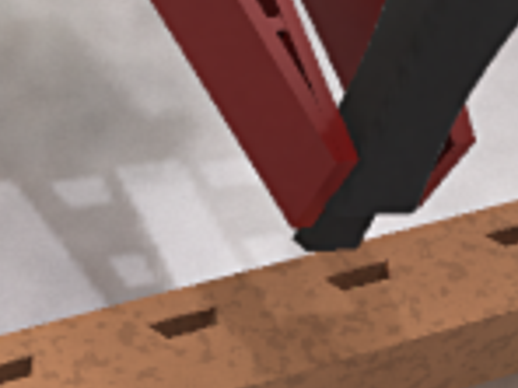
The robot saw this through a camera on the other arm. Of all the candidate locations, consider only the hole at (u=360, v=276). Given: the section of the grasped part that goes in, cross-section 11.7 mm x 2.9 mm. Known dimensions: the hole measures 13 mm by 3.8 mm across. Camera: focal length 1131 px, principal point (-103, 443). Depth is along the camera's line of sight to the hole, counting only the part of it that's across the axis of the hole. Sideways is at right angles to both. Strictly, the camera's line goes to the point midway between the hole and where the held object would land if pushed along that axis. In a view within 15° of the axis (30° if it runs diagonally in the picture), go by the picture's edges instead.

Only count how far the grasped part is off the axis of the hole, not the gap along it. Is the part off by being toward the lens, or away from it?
Toward the lens, 9.9 mm.
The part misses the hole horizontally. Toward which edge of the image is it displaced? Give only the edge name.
left
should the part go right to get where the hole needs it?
yes
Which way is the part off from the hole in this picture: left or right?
left
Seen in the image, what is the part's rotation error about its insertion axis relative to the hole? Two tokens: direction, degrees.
clockwise 13
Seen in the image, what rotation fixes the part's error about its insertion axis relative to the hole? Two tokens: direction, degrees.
anticlockwise 13
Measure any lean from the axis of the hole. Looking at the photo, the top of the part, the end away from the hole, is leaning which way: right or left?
right
